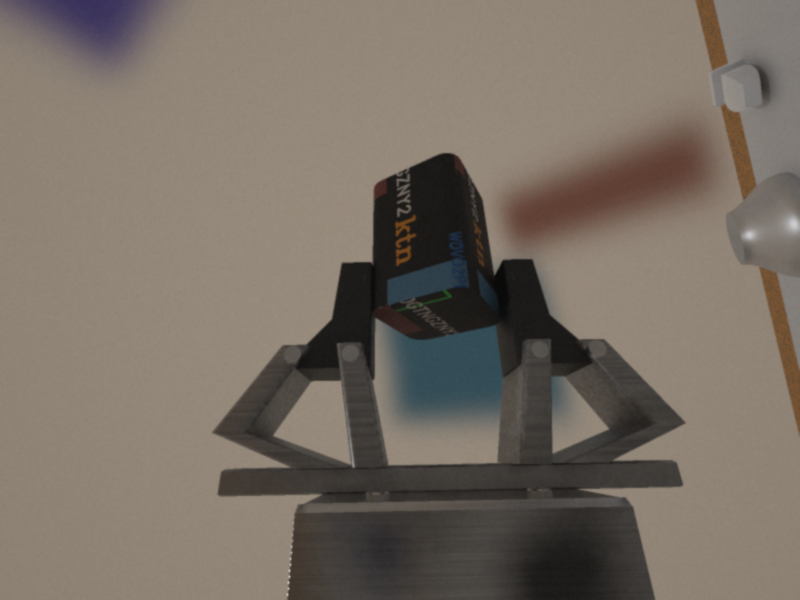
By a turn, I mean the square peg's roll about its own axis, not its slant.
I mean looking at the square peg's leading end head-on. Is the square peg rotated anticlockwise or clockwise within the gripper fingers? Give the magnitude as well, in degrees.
30° clockwise
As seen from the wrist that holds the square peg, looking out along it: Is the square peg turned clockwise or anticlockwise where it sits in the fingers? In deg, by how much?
30° anticlockwise
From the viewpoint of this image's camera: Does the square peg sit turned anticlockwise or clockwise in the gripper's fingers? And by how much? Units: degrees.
30° anticlockwise
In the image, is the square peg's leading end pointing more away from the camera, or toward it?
Away
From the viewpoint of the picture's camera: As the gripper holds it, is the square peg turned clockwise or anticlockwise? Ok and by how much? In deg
30° anticlockwise
